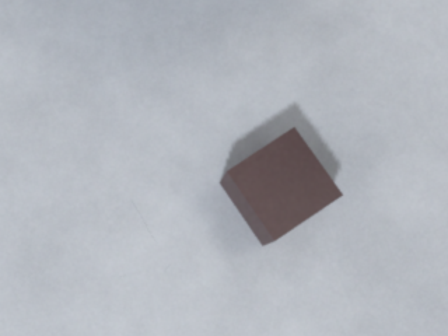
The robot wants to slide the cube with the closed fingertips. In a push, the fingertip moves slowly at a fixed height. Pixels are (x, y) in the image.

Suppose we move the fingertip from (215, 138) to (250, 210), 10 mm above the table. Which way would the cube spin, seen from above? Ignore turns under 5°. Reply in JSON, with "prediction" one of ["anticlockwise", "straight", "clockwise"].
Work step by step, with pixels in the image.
In the image, it goes mostly down.
The center of mass is at (277, 188).
The push's line passes left of the center of mass.
Pushing down, left of the center of mass, turns it counterclockwise.
Answer: {"prediction": "anticlockwise"}
